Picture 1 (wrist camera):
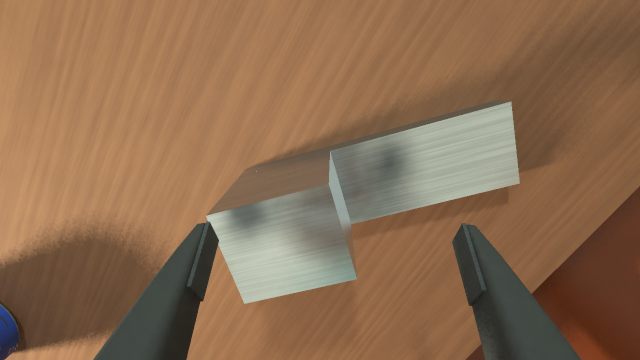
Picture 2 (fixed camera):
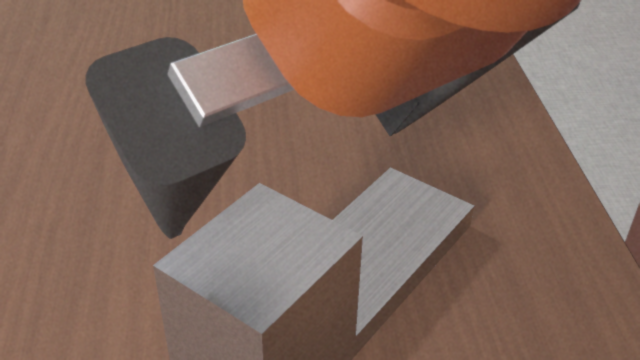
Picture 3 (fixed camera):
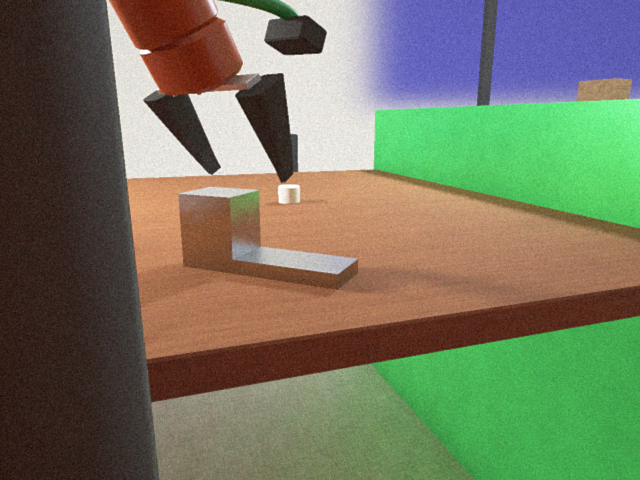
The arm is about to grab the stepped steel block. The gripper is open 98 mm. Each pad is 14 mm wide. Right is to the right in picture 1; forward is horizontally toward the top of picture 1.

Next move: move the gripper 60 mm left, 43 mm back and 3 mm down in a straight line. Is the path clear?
Yes.
